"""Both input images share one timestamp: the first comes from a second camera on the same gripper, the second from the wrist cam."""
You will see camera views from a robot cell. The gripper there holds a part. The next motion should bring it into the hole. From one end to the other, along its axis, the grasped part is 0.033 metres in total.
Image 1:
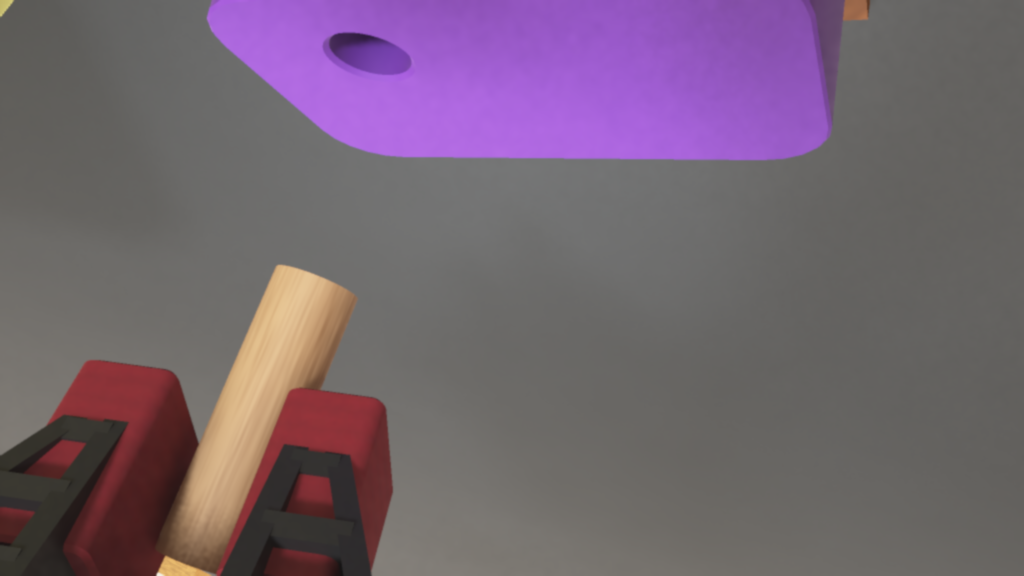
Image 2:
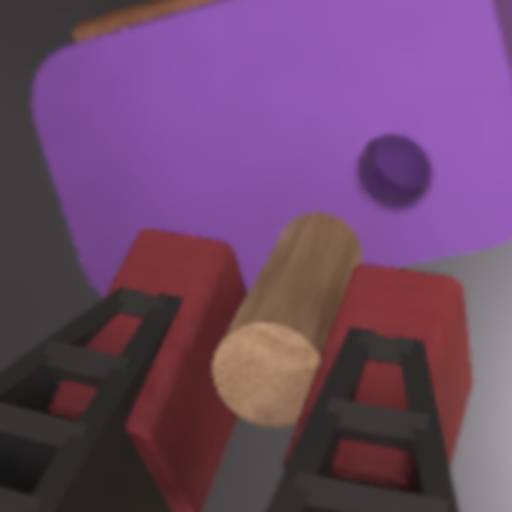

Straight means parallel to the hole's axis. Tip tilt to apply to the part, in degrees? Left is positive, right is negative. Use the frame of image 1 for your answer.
+9°
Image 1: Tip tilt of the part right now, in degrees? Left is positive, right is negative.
-9°
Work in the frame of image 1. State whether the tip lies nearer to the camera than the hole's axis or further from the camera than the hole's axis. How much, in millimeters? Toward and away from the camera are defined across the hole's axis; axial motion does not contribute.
Nearer, 1.9 mm
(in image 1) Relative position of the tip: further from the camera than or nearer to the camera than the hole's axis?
Nearer
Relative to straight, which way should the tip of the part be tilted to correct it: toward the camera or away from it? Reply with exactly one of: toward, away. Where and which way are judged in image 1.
away
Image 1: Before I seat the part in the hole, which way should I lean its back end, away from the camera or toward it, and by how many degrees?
Toward the camera, by 4 degrees.
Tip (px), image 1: (317, 283)
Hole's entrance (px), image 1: (369, 58)
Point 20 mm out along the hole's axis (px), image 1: (332, 207)
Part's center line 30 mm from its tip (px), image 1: (209, 539)
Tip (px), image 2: (319, 254)
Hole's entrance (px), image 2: (392, 172)
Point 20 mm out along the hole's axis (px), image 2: (351, 215)
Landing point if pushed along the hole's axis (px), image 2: (385, 182)
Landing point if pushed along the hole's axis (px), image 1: (374, 52)
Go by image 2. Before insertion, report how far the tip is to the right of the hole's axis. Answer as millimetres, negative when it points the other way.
-1.1
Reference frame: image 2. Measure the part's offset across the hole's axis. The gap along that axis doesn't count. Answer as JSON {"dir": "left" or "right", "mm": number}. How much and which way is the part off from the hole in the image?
{"dir": "left", "mm": 1.1}
